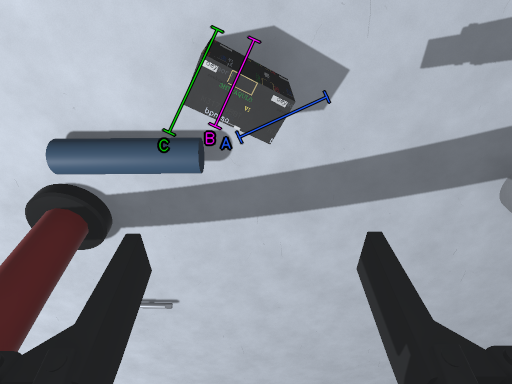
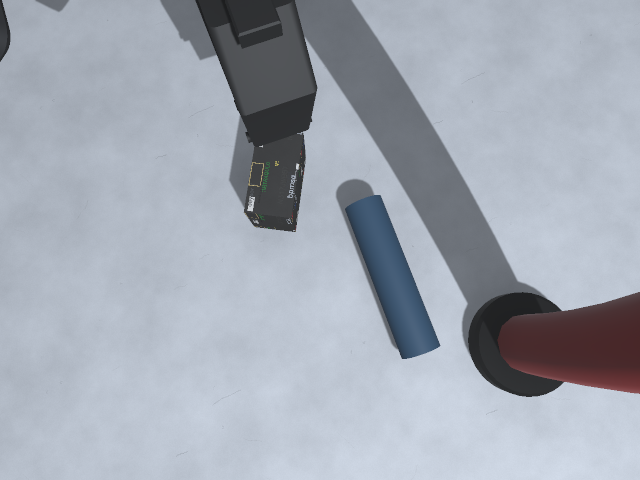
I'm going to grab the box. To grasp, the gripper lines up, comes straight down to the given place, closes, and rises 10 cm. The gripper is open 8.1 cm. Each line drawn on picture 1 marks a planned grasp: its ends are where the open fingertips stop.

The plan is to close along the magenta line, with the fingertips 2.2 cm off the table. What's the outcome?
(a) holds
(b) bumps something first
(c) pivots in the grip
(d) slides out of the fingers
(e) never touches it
a

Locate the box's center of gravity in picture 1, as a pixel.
[240, 90]
